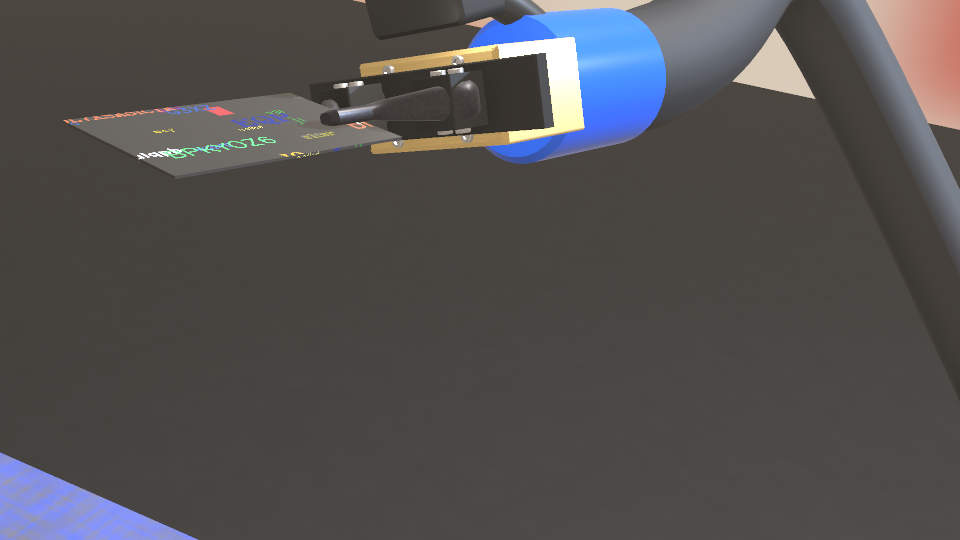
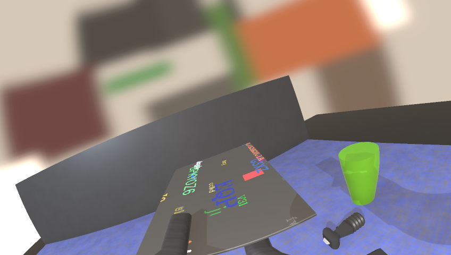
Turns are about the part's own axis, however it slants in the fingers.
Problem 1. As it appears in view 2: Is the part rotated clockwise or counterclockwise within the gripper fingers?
counterclockwise
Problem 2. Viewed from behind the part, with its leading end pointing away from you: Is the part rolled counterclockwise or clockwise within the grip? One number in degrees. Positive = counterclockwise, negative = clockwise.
+20
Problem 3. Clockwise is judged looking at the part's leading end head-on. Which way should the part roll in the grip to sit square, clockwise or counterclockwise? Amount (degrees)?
counterclockwise, 20°
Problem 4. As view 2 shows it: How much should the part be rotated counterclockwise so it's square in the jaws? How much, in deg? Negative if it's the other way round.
-20
